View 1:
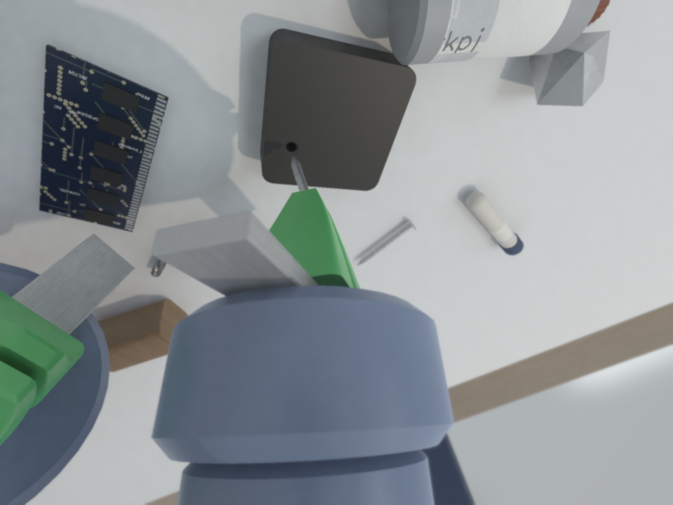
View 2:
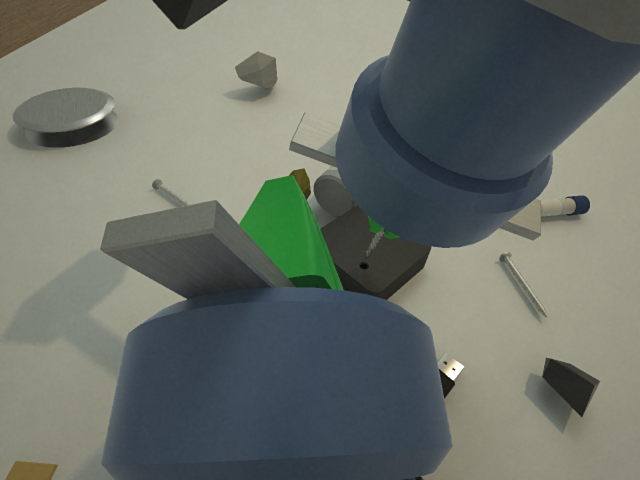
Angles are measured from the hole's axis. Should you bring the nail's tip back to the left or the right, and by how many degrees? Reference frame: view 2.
The right, 12°
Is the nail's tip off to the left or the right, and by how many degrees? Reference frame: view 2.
The left, 12°
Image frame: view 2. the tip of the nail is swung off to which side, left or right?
left
